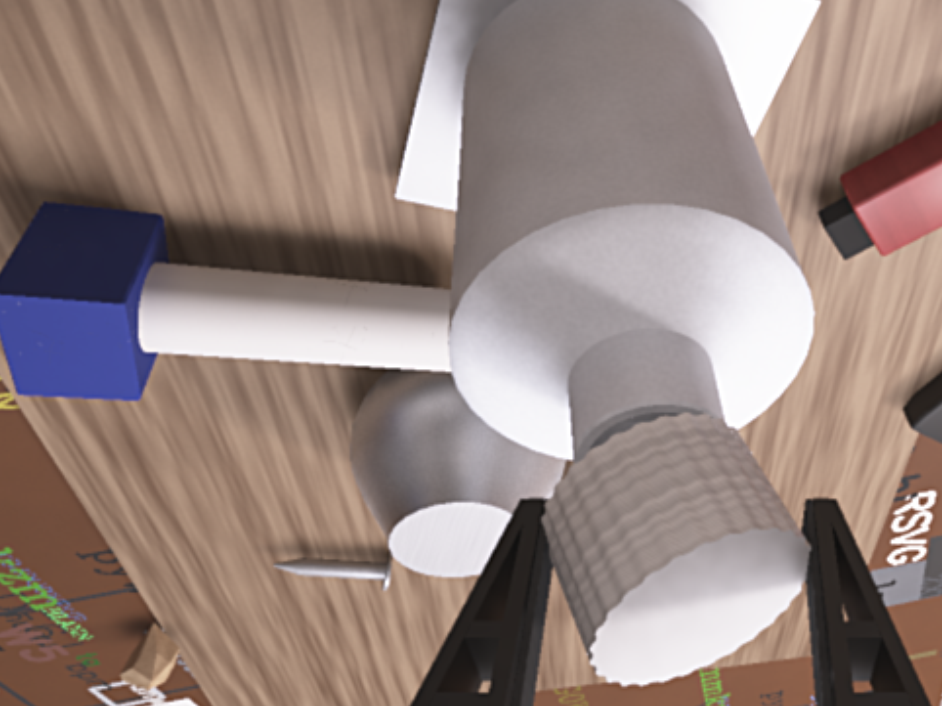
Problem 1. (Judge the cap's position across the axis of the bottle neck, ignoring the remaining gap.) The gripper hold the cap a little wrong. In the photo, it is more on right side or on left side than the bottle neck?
Left side

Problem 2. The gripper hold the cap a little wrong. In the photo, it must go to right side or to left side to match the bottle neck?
Right side

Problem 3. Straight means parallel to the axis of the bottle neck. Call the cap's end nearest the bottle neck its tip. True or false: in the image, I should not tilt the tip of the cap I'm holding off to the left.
True
